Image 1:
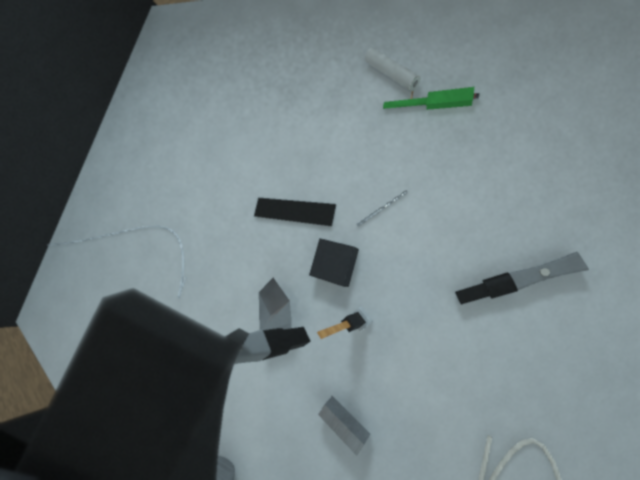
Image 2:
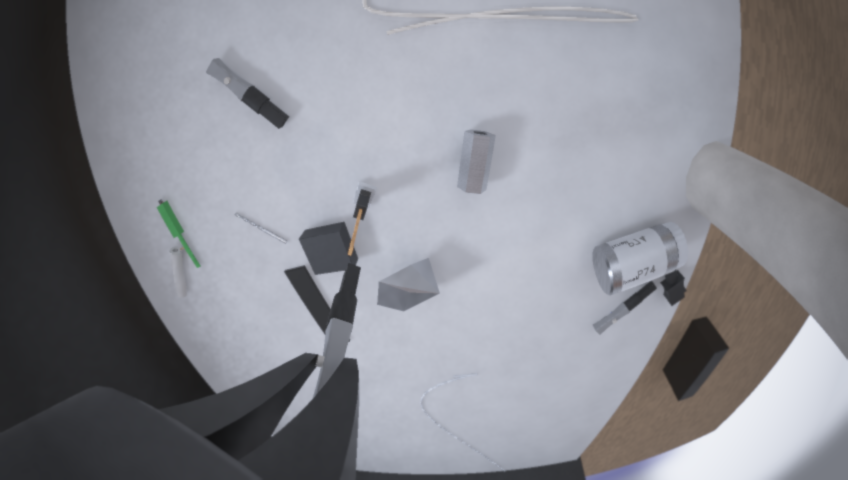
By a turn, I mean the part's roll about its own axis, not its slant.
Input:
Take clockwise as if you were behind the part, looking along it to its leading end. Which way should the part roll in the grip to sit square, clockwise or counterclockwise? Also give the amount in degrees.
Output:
25.7° counterclockwise
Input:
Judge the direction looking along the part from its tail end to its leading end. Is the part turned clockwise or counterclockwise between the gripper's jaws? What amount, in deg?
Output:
25.7° clockwise
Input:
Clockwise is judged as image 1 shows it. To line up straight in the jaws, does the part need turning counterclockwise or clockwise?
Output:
Counterclockwise
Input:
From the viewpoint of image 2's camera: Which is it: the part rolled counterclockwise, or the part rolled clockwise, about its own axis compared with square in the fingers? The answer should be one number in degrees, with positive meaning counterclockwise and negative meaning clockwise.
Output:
-25.7
